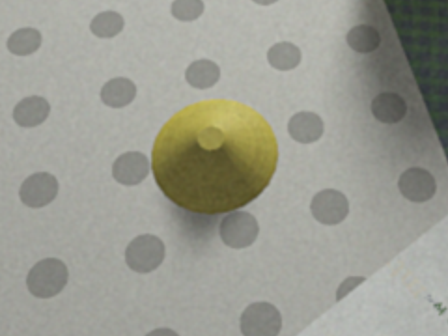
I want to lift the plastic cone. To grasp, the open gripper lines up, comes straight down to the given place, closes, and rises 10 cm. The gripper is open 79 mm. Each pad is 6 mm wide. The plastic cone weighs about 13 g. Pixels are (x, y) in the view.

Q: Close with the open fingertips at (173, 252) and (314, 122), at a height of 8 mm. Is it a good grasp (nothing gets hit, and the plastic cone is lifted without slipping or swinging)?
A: No
